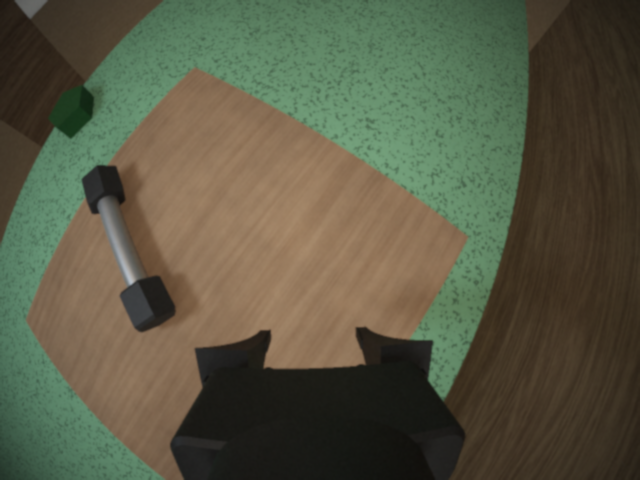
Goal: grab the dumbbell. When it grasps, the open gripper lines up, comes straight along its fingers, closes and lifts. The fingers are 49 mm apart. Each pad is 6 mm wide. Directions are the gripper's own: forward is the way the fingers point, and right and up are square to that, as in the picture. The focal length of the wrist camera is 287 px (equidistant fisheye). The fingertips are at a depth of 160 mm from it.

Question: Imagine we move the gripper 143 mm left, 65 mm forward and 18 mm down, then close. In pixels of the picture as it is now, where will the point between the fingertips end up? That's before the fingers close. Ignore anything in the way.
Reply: (154, 318)

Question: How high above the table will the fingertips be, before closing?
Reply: 23 mm

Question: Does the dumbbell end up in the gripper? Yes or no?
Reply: No

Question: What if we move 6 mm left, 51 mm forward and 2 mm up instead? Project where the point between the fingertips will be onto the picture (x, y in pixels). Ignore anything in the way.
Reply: (304, 304)

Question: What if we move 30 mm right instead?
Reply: (365, 330)
